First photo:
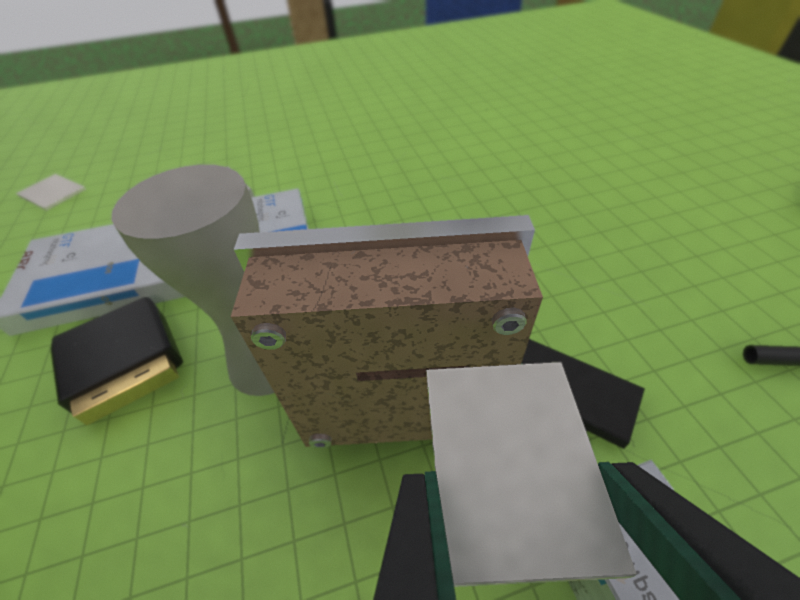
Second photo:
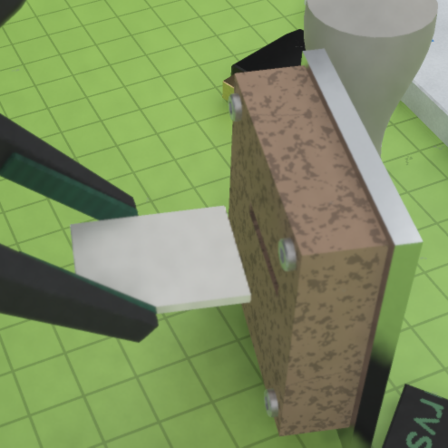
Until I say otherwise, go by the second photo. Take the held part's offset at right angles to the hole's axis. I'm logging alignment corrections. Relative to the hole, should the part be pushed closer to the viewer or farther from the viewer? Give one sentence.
It should be pushed farther from the viewer.
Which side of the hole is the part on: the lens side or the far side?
the lens side
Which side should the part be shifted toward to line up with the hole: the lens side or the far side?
the far side
